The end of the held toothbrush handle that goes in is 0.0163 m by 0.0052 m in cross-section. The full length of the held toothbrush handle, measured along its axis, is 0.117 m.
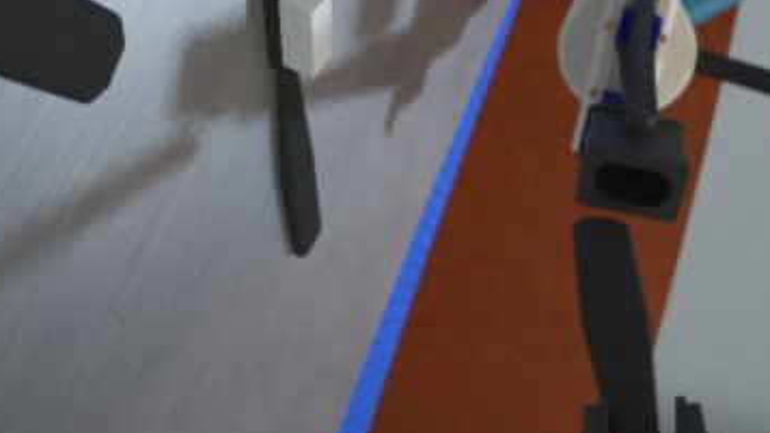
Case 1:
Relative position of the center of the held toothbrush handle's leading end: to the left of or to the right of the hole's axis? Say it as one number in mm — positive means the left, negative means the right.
9
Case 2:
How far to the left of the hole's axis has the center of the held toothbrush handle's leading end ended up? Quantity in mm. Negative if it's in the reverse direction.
9
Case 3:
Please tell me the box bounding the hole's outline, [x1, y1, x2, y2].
[592, 163, 671, 207]
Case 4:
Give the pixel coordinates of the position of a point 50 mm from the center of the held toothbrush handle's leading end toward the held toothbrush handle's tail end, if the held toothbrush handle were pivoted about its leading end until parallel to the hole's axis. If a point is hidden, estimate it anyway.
(593, 314)
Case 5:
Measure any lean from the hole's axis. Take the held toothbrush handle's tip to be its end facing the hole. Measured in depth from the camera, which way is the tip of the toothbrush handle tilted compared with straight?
Toward the camera
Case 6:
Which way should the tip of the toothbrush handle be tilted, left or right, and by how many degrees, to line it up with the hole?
Right, 6 degrees
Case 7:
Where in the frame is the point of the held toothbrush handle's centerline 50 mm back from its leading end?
(618, 337)
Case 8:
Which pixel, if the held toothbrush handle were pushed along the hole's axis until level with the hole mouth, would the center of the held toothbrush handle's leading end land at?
(599, 219)
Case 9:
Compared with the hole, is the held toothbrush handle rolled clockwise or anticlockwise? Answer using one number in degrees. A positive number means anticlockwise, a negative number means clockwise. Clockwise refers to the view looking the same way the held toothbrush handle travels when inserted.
5
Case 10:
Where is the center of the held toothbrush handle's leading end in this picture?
(599, 221)
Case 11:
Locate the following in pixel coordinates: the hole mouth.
(631, 185)
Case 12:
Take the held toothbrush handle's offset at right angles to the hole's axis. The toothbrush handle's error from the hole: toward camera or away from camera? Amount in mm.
Away from camera, 11 mm.
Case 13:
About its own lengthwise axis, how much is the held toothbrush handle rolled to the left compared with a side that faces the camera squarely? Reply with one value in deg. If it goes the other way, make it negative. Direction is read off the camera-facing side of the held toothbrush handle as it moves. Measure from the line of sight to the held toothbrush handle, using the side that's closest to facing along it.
-14
